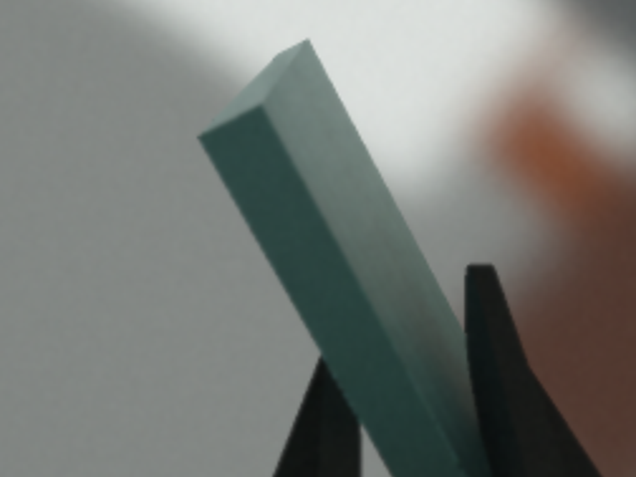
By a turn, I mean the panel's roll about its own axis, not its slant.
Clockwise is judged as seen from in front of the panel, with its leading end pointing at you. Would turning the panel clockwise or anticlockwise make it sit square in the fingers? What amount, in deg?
25° anticlockwise
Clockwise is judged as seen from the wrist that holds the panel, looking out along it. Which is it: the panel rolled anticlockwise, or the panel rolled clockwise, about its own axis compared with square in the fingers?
Anticlockwise
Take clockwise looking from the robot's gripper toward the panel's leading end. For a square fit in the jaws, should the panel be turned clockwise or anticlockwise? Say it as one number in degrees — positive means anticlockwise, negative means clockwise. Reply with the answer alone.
-25
